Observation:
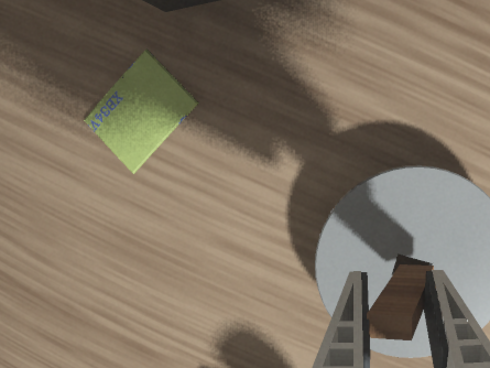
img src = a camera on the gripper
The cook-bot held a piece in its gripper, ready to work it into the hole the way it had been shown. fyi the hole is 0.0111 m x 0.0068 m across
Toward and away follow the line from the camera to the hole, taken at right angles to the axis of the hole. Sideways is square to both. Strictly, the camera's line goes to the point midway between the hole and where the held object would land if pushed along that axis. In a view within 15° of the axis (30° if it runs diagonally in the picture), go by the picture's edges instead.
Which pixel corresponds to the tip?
[416, 274]
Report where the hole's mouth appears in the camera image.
[411, 269]
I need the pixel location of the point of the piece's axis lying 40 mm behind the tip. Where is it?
[393, 319]
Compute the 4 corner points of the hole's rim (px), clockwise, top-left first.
[398, 254], [432, 263], [425, 283], [391, 274]
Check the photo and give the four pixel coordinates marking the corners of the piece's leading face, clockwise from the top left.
[399, 264], [433, 265], [433, 284], [399, 282]
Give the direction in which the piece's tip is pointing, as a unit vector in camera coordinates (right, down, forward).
[0.24, -0.09, 0.97]
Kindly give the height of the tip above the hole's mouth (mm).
8.0 mm
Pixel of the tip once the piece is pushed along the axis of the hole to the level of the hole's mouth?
[413, 266]
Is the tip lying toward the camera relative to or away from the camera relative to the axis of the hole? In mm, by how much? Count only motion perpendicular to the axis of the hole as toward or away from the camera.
toward, 0.4 mm
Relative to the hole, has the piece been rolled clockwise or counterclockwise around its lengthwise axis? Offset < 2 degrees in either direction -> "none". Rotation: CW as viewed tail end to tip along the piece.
counterclockwise
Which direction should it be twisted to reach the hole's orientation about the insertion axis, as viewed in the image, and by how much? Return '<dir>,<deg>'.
clockwise,17.0
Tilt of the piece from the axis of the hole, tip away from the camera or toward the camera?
away
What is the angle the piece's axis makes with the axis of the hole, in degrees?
14.7 degrees
